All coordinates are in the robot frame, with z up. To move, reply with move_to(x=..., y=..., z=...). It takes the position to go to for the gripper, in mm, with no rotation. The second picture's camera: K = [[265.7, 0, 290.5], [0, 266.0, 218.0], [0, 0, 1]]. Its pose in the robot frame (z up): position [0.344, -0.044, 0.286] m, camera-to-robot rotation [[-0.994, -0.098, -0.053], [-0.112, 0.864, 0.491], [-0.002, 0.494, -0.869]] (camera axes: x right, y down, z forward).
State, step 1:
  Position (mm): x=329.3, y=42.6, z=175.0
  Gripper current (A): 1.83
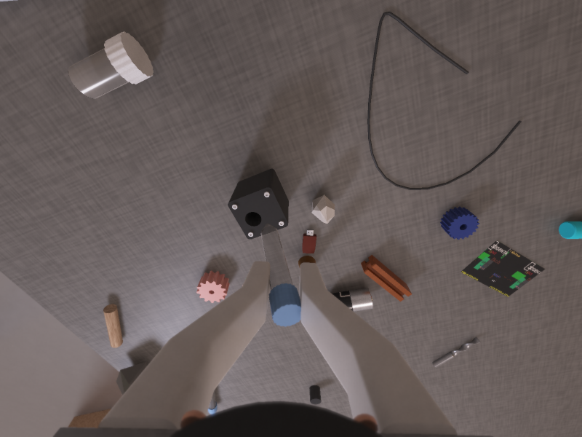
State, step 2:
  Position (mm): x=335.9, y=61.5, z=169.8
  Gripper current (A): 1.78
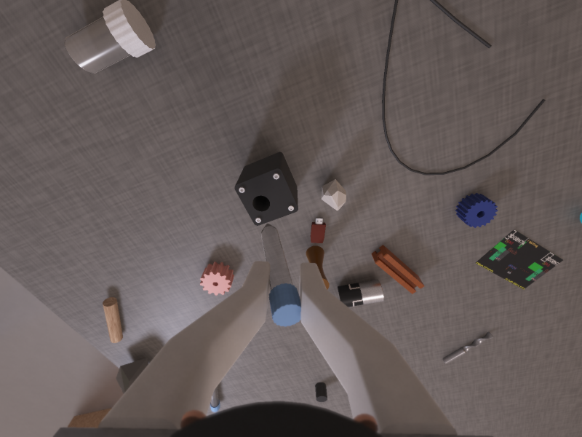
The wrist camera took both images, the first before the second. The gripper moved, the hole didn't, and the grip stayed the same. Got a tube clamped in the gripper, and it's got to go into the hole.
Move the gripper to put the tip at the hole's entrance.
move_to(x=343.9, y=58.4, z=141.0)
